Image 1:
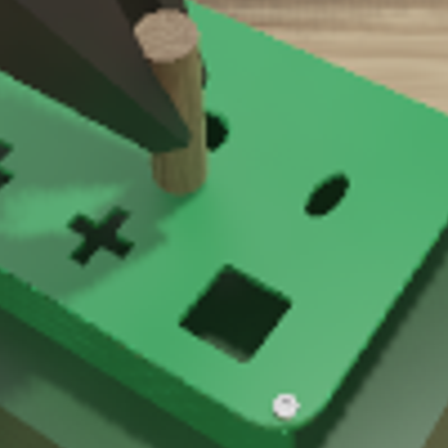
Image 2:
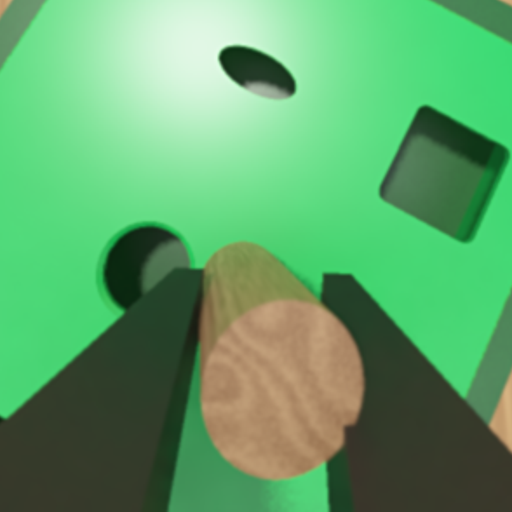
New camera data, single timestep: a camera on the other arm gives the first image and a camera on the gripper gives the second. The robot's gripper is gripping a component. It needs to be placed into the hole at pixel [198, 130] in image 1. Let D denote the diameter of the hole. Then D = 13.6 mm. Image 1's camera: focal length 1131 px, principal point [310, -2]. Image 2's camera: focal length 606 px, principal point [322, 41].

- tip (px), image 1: [180, 170]
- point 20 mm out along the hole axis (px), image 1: [193, 70]
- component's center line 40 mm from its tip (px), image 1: [168, 58]
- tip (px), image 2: [241, 285]
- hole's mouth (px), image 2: [145, 271]
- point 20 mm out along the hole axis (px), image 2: [113, 300]
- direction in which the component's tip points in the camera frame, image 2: [-0.20, 0.22, 0.96]
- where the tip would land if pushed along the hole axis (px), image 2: [242, 280]
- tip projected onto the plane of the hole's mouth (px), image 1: [181, 179]

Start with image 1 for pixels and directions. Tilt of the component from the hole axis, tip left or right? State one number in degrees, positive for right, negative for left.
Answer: 0.0

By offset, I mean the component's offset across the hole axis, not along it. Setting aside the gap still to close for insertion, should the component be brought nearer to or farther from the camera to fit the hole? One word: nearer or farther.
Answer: farther

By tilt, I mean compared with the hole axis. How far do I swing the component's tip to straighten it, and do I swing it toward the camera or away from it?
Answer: 6.9°, toward the camera

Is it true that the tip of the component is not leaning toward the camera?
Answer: Yes

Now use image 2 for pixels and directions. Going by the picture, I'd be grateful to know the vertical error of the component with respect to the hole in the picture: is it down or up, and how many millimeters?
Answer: Down, 1.6 mm

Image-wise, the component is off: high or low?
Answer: Low
